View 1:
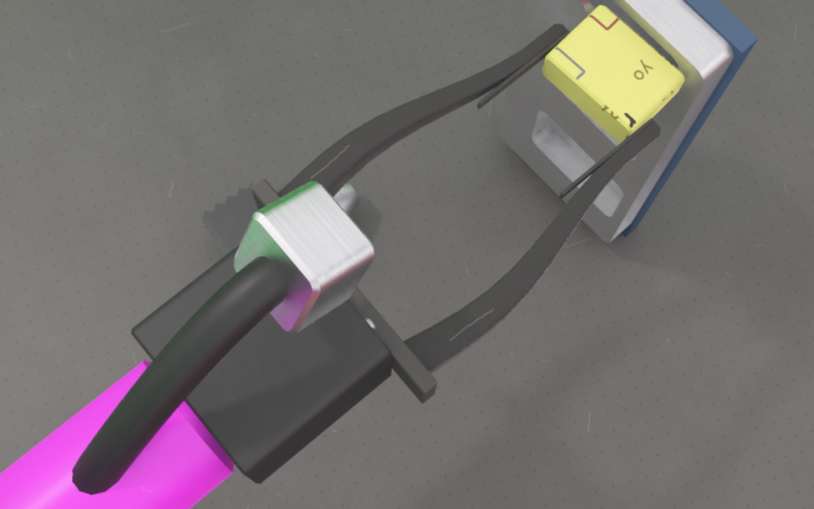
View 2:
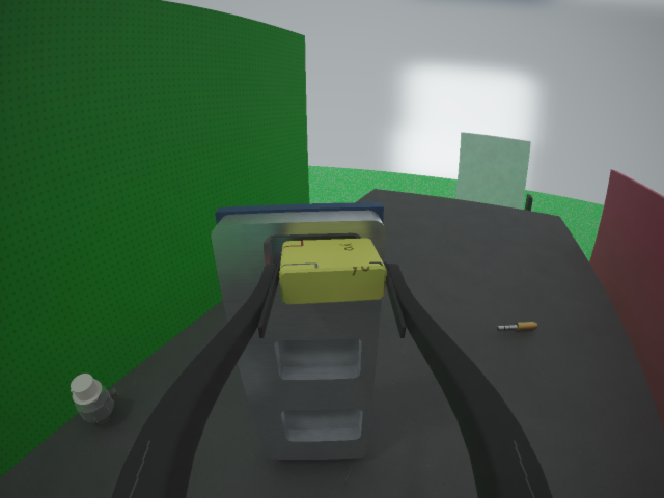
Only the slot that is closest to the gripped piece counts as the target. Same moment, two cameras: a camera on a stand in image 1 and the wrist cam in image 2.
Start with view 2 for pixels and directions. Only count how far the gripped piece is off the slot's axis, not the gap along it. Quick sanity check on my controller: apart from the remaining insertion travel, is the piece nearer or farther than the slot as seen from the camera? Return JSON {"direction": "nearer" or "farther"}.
{"direction": "nearer"}
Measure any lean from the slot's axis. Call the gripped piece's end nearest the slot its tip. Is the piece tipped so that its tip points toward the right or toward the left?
Its tip points toward the left.
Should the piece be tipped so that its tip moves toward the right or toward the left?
Its tip should move toward the right.
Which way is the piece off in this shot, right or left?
It's off to the right.
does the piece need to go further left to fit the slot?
yes
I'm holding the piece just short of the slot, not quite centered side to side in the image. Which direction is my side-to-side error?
Rightward.
